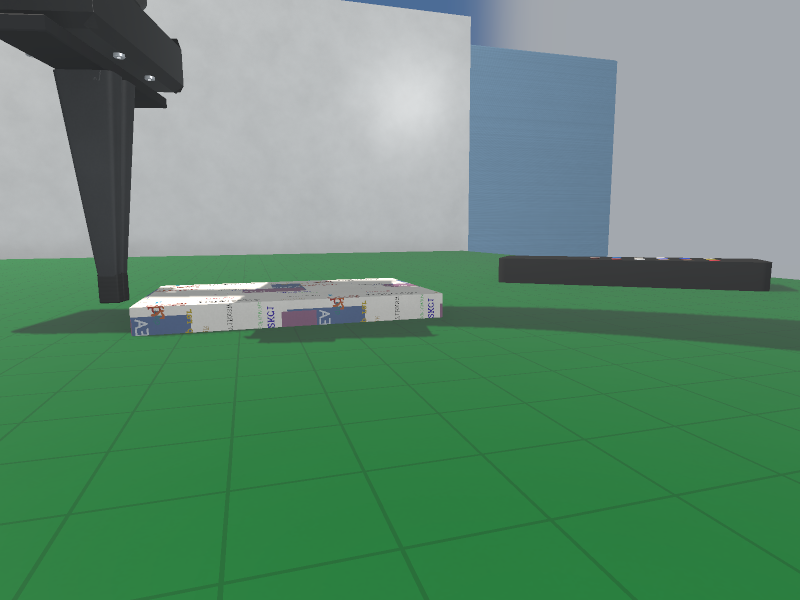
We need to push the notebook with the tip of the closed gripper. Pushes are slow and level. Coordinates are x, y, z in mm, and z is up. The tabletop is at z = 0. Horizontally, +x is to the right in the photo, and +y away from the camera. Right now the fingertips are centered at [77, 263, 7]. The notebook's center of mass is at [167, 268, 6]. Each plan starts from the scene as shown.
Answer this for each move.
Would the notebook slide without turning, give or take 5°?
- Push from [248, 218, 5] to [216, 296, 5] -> No
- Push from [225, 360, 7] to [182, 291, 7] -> No
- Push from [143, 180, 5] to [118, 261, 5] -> No
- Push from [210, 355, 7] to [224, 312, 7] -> No
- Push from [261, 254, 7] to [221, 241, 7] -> No
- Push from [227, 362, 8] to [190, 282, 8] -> No
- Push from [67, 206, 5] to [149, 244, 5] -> No
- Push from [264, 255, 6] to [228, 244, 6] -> No
